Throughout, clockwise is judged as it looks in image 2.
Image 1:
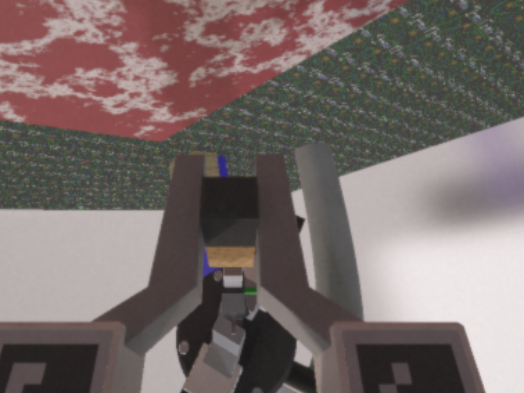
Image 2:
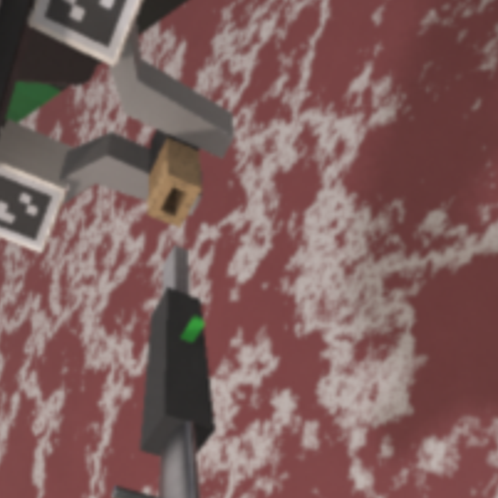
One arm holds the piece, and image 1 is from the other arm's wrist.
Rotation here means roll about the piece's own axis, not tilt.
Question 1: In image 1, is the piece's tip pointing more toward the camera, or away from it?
Toward
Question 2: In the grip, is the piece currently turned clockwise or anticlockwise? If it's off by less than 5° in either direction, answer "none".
Clockwise
